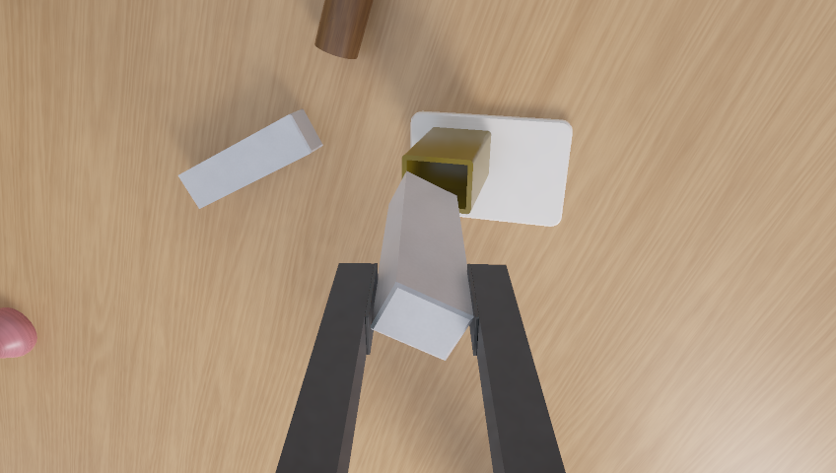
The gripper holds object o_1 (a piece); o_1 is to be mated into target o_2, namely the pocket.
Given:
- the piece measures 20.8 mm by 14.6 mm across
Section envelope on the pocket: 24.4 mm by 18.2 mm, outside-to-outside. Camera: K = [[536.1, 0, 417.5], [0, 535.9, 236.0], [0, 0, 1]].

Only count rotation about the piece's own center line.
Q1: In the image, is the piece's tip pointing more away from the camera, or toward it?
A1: Away
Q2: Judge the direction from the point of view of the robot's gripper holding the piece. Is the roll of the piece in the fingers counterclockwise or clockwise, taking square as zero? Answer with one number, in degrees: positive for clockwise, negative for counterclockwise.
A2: 27
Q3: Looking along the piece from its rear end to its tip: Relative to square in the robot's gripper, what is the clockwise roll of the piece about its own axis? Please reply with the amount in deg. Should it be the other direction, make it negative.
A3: 27
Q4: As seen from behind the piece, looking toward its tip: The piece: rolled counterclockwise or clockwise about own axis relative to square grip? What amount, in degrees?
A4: Clockwise, 27 degrees
